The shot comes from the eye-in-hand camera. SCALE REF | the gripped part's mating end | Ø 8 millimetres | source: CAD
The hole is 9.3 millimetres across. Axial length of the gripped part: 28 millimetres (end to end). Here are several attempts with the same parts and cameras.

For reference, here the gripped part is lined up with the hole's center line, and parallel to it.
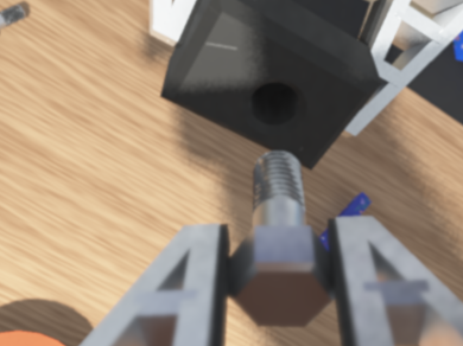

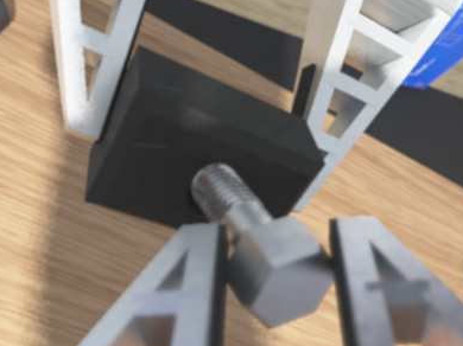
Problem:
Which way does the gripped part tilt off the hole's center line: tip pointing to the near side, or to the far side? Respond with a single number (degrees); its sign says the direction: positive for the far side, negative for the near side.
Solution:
+2
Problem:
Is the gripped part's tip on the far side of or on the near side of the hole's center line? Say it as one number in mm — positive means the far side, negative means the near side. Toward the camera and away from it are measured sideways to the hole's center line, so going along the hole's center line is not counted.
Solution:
-5.5
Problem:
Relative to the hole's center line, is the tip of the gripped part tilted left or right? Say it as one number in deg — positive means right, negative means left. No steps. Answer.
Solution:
-17
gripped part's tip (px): (213, 183)
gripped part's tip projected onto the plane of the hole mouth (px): (211, 175)

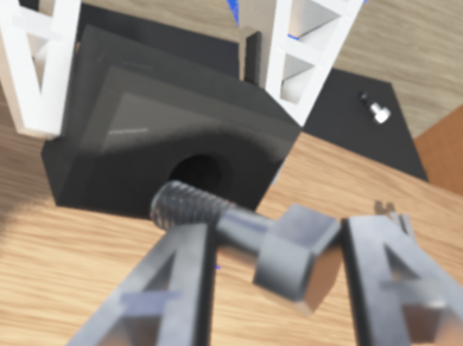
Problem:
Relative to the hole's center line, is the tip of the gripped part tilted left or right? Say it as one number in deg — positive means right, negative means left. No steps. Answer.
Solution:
-31
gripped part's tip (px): (166, 204)
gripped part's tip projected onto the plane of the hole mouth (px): (161, 194)

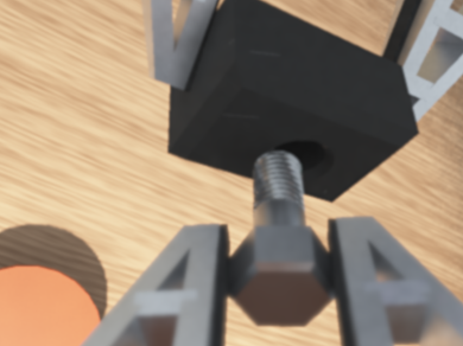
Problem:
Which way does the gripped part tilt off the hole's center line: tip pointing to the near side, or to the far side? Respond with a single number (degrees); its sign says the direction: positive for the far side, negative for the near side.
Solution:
+18
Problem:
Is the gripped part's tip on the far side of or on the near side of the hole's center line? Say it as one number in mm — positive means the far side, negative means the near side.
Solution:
-1.9
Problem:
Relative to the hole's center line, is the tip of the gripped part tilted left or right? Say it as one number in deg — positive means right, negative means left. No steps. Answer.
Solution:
+1
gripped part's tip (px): (277, 169)
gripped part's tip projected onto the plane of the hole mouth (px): (276, 158)

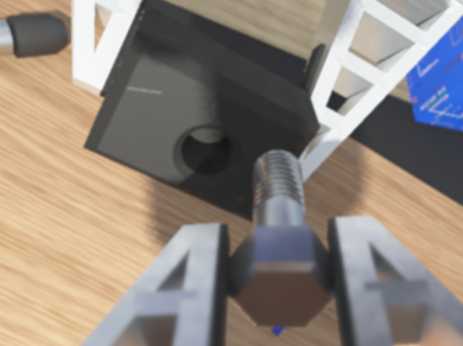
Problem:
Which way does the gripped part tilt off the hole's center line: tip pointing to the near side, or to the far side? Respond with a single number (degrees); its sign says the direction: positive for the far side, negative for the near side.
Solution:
-7
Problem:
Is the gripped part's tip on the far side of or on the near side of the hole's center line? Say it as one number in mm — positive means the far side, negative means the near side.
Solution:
-0.9
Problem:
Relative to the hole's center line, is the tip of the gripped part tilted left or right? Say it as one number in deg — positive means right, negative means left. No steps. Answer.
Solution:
+3
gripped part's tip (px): (277, 169)
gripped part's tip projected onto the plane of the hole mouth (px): (273, 147)
